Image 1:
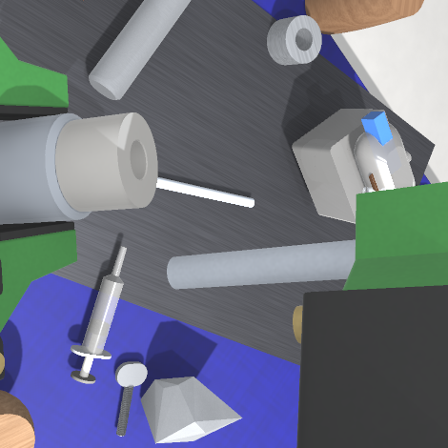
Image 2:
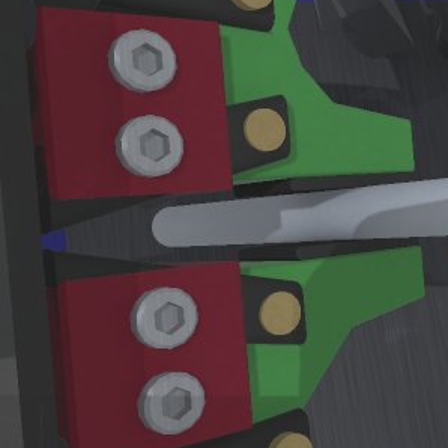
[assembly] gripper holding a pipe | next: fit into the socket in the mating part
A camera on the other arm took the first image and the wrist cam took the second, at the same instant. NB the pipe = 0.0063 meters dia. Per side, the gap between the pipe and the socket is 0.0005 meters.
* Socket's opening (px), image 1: (139, 160)
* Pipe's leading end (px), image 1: (175, 272)
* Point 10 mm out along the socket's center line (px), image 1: (188, 155)
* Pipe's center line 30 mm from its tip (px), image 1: (323, 261)
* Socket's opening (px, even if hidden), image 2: (268, 127)
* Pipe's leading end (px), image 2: (172, 226)
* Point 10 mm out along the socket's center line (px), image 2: (301, 133)
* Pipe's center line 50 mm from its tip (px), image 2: (359, 213)
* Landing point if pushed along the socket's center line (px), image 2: (163, 223)
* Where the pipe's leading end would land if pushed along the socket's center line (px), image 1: (162, 273)
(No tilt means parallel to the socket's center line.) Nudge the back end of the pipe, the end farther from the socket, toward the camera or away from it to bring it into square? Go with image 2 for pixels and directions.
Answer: Away from it
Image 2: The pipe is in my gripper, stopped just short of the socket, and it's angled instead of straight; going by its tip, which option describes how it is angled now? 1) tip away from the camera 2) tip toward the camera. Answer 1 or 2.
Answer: 1
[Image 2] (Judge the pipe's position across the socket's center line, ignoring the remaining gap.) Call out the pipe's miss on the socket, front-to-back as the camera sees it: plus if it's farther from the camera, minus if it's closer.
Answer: -12.5 mm
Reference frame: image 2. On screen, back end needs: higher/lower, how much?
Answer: Lower, 11°
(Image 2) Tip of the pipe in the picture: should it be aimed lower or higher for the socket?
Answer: higher
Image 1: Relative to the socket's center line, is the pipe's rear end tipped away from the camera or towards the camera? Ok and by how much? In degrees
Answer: Towards, 11 deg
